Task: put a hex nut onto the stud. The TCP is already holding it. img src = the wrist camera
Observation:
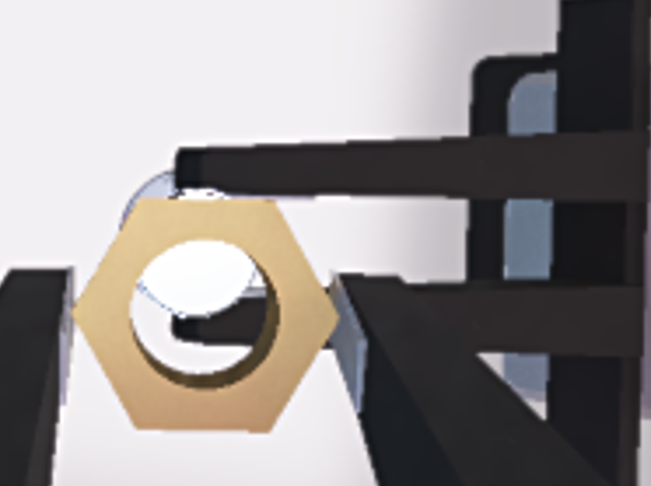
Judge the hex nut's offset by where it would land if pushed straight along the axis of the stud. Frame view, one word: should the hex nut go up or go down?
up

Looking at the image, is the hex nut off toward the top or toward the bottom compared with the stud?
It's off toward the bottom of the image.
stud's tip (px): [195, 253]
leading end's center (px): [199, 305]
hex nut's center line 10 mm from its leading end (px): [203, 312]
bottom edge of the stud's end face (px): [195, 313]
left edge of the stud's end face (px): [135, 253]
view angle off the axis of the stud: 3°
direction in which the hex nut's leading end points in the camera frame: [0.01, -0.04, 1.00]
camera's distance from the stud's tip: 16.3 cm

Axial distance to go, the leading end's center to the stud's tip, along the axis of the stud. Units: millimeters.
Can't tell exactly from nearly end-on: probably 0 to 8 mm. A side view would help.
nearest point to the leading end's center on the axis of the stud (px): [195, 254]
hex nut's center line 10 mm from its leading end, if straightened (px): [200, 312]
